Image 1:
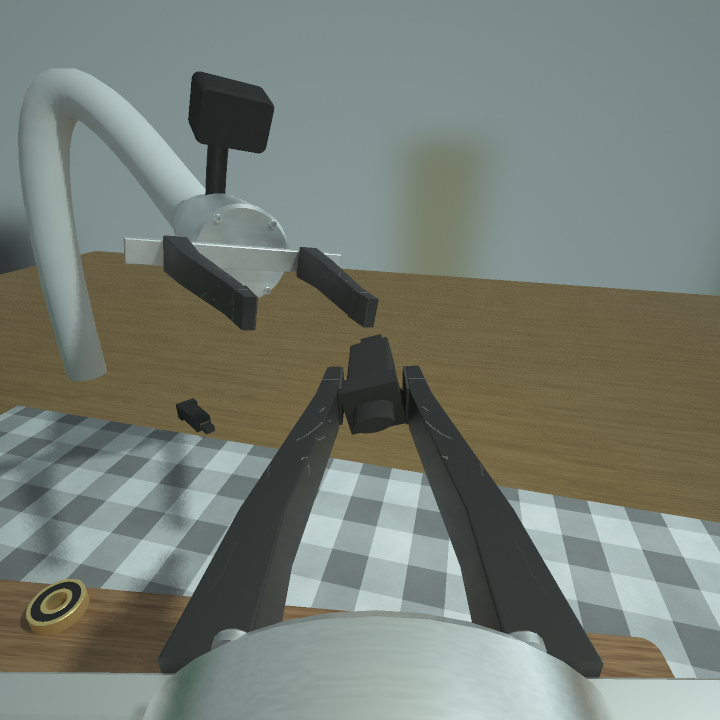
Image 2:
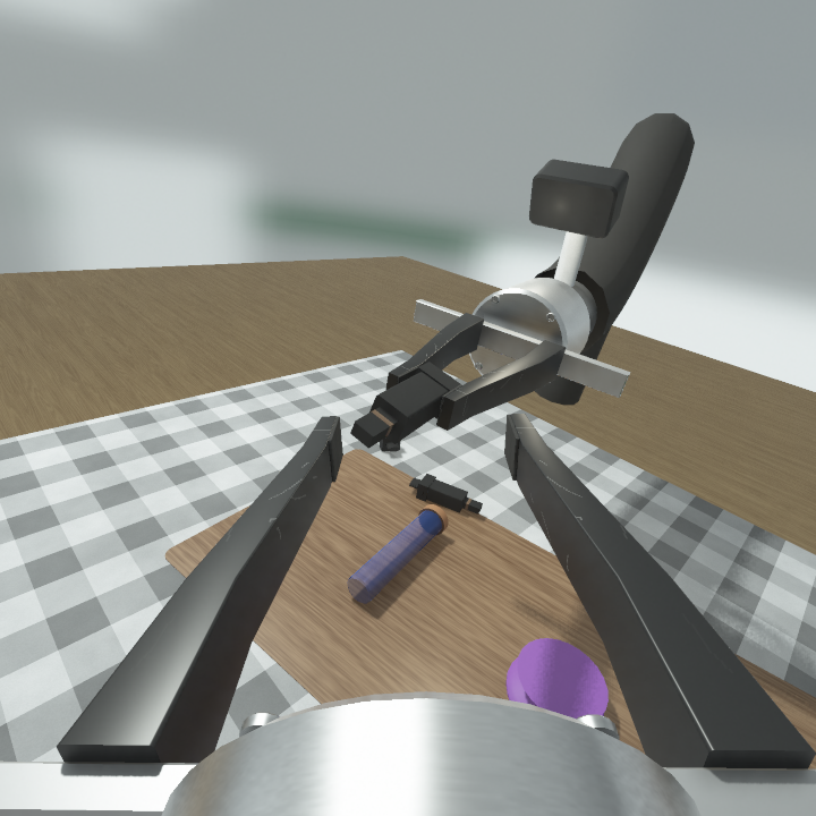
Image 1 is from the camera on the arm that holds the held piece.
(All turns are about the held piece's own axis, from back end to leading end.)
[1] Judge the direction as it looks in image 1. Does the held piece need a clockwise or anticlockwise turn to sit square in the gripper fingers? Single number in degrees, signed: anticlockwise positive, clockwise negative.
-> -14

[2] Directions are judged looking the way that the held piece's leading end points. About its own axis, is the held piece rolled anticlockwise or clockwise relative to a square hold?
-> anticlockwise

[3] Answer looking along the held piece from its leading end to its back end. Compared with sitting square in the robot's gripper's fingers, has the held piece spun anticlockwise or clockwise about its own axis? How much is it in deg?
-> clockwise, 14°

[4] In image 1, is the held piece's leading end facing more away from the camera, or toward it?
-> away

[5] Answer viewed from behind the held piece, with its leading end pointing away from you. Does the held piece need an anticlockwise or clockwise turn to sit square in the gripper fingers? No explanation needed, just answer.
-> clockwise

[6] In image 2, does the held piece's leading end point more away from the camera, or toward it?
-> toward
